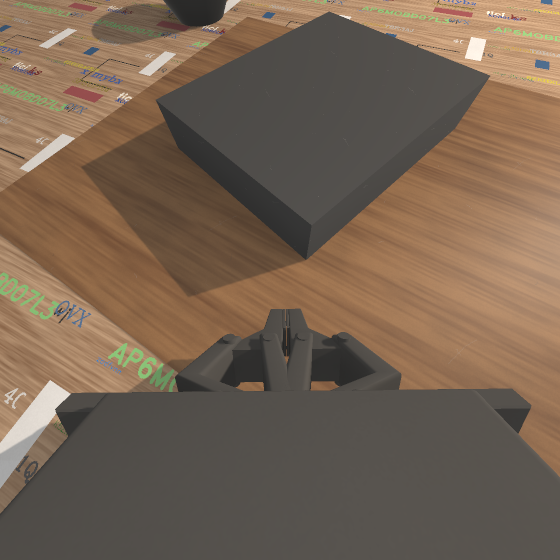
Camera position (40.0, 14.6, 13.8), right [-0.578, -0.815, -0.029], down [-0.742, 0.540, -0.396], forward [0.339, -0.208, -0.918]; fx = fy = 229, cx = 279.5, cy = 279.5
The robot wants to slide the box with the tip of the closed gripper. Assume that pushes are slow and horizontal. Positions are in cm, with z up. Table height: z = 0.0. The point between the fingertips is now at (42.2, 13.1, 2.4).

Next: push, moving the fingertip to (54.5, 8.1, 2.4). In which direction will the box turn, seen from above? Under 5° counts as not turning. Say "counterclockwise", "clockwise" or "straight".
clockwise

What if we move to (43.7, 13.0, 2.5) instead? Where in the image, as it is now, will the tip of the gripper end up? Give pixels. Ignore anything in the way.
(270, 297)

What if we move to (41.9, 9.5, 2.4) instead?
(343, 286)
